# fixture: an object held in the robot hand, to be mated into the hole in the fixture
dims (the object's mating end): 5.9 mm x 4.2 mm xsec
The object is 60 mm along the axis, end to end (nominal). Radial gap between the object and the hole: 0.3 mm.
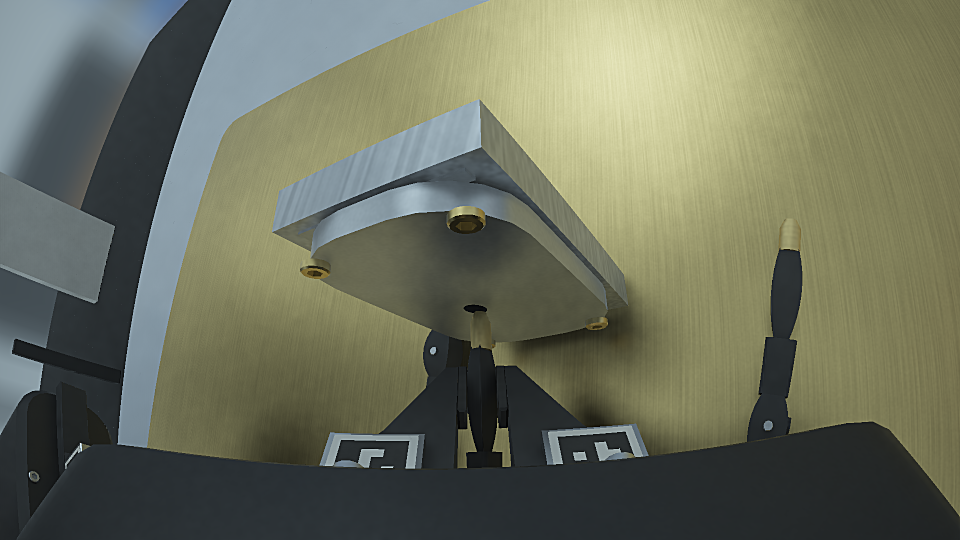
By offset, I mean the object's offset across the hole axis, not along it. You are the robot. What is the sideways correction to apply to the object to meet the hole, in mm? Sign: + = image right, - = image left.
-1.1 mm
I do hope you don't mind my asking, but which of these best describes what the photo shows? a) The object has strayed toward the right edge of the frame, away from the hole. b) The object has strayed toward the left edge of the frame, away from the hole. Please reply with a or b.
a
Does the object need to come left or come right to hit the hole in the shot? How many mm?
Left, 1.1 mm
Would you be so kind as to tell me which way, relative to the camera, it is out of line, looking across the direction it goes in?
Away from the camera
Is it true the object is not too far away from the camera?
No
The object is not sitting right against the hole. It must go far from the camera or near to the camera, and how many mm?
Near to the camera, by 2.4 mm.
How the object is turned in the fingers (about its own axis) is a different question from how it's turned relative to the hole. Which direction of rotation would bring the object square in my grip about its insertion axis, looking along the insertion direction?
Clockwise
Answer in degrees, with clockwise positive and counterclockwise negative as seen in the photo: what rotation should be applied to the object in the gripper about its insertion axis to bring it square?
+30°
